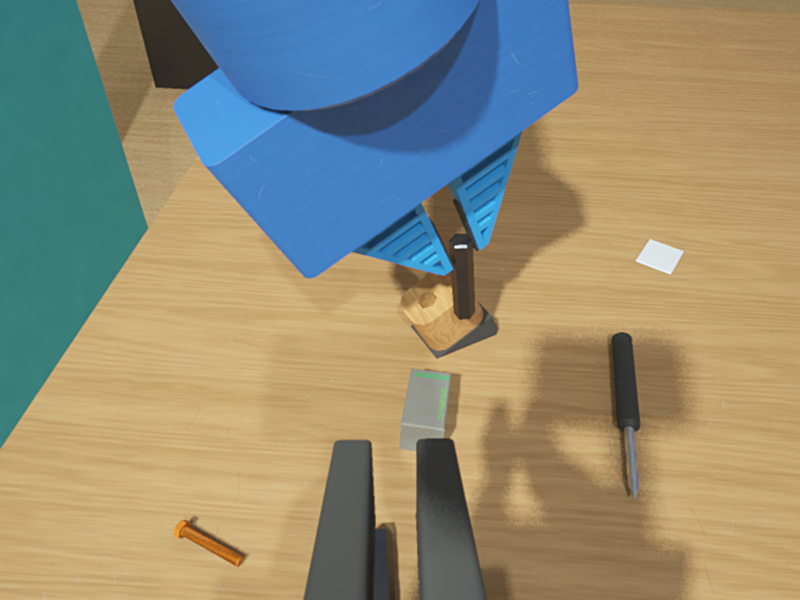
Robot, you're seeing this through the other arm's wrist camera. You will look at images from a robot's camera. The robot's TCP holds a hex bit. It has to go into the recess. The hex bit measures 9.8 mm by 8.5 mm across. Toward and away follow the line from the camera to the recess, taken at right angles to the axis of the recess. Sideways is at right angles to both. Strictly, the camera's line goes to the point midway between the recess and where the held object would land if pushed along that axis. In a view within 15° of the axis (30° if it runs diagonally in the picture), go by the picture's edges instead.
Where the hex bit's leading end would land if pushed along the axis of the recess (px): (467, 318)
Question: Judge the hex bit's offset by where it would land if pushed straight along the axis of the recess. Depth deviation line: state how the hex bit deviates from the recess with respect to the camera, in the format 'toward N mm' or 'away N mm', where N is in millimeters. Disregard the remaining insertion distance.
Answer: toward 21.4 mm
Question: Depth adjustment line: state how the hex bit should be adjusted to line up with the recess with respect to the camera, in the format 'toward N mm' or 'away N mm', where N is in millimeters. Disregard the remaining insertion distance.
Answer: away 21.4 mm
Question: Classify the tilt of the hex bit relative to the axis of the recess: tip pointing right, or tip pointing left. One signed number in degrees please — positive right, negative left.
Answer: -17
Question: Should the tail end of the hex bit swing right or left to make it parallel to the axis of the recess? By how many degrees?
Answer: Left, 17°
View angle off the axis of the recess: 39°
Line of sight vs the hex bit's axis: 42°
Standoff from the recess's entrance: 0.0046 m
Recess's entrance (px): (427, 299)
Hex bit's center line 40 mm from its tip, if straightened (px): (436, 262)
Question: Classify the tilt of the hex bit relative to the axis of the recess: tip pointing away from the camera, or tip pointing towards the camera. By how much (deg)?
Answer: Towards, 3°
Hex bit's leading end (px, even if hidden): (464, 313)
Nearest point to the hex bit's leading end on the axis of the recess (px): (424, 294)
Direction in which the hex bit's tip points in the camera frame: [0.12, 0.68, 0.72]
